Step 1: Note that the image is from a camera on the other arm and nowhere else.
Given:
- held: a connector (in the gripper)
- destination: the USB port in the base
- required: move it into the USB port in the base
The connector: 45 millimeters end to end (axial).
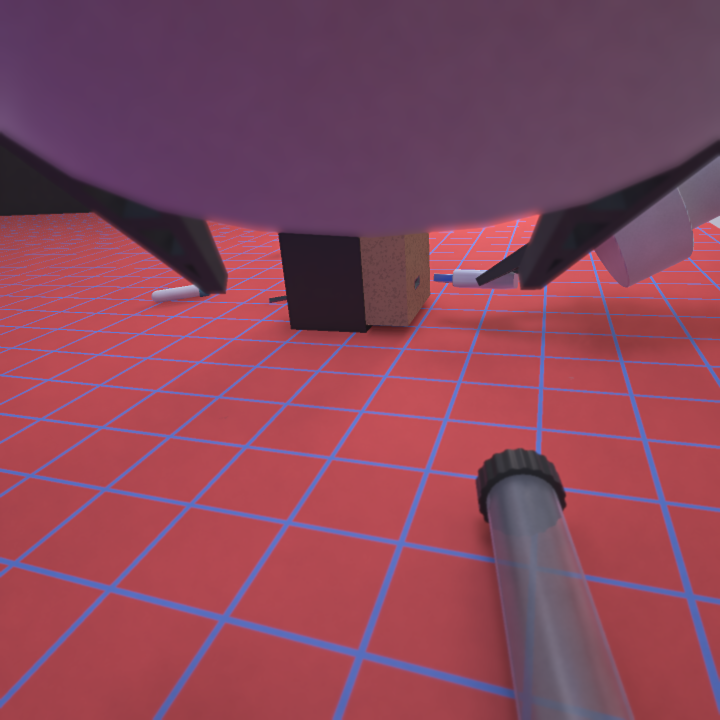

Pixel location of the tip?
[436, 278]
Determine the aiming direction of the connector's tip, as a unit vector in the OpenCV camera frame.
[-0.89, -0.10, 0.44]
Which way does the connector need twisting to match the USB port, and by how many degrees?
Counterclockwise, 18°
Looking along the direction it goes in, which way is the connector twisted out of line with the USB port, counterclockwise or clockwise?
It's twisted 18° clockwise out of line.
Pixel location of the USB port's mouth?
[417, 282]
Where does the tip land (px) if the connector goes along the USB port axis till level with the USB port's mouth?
[416, 277]
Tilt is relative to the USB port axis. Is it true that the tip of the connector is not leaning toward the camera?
Yes
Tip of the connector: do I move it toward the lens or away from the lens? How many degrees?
Toward the lens, 8°
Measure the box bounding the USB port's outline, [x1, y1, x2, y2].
[414, 276, 419, 289]
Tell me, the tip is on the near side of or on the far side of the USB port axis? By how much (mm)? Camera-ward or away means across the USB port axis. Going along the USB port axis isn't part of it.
Unclear from this view: probably between 7 mm to the near side and 5 mm to the far side. I'd look again from closer, or from another side.
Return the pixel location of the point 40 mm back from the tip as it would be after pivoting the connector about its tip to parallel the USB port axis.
[507, 278]
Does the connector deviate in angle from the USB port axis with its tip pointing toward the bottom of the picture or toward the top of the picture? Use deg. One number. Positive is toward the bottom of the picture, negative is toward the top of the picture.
-1
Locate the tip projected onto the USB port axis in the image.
[437, 282]
